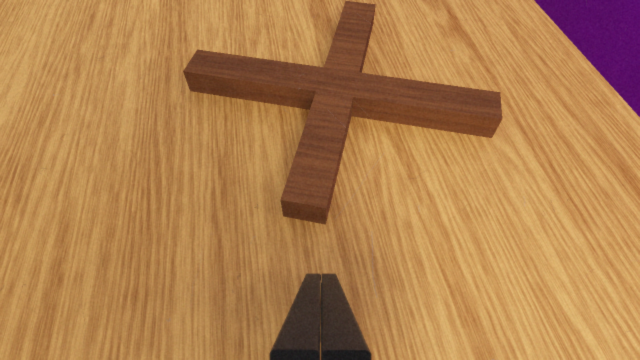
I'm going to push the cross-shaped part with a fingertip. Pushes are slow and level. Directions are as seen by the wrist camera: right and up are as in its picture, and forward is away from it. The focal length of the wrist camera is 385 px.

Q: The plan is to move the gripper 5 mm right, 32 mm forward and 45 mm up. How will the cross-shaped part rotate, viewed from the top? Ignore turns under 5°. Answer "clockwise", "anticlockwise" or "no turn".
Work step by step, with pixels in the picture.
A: The push goes from (321, 280) to (332, 167).
In the picture, it goes mostly up.
The center of mass is at (337, 91).
The push's line passes through the center of mass.
Pushing up, through the center of mass, slides it with almost no turn.
Answer: no turn
